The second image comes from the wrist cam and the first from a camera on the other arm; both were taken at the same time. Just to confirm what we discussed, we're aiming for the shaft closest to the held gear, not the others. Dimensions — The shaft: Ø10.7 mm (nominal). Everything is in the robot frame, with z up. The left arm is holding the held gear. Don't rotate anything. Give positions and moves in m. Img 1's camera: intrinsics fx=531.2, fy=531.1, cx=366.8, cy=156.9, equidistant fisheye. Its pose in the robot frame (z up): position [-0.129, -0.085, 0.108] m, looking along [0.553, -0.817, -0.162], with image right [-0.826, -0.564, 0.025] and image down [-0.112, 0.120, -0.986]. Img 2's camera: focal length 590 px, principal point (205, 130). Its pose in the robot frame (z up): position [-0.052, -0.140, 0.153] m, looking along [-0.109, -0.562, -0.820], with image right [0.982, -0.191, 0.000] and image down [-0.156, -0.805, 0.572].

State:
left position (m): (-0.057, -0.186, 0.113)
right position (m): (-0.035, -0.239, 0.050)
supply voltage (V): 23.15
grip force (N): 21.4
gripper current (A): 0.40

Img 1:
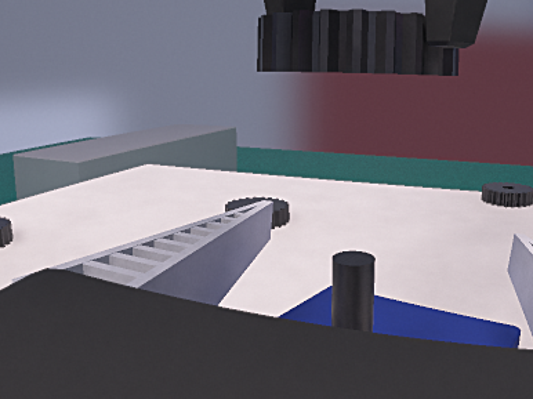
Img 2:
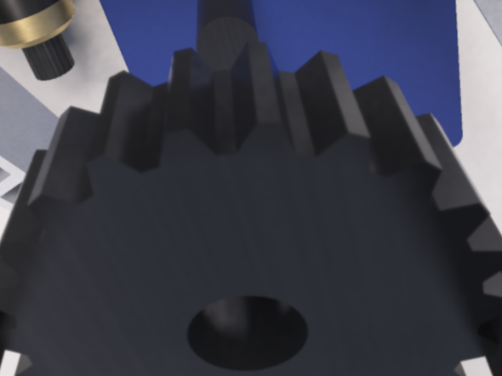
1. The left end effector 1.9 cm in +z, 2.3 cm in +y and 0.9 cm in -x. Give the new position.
(-0.066, -0.163, 0.132)
